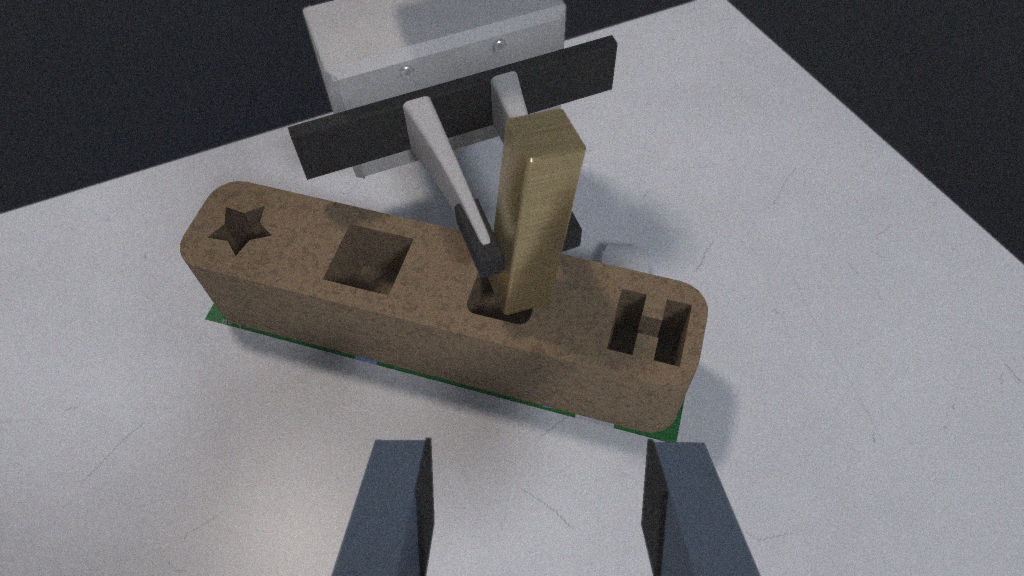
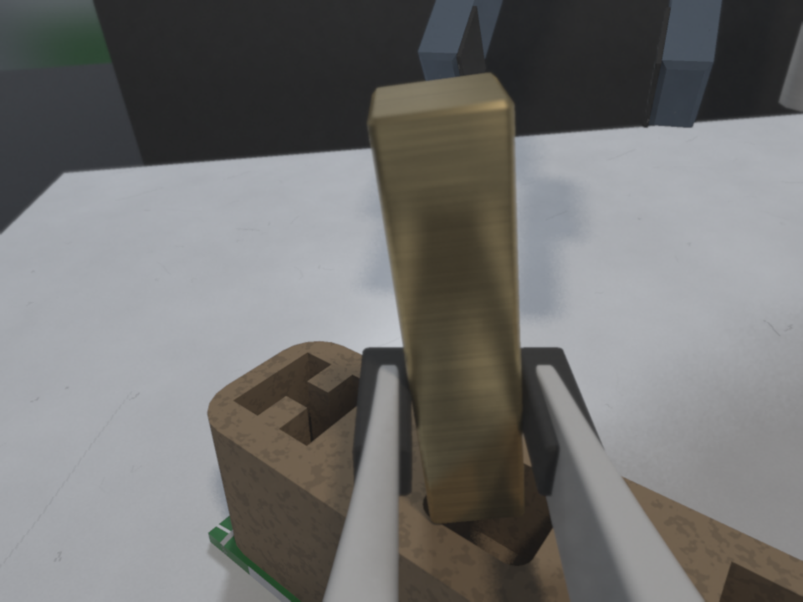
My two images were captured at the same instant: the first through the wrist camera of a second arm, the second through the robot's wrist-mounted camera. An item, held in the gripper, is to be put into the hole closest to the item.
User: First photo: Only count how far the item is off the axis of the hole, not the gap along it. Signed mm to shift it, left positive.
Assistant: 5 mm
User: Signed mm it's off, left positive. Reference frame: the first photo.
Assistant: -5 mm
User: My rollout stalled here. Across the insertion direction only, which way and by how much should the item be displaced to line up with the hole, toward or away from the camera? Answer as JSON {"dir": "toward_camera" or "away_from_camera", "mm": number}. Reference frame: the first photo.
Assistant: {"dir": "away_from_camera", "mm": 1}
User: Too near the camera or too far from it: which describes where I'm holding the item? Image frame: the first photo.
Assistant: Too near the camera.
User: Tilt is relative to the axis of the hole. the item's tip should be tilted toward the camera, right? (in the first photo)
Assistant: no
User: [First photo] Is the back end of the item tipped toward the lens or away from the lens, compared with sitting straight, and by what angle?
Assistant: Away from the lens, 4°
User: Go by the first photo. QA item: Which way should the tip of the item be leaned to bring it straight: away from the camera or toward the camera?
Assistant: The tip should be leaned 4° away from the camera.
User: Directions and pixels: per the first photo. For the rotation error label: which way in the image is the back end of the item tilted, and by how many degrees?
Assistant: Right, 7°
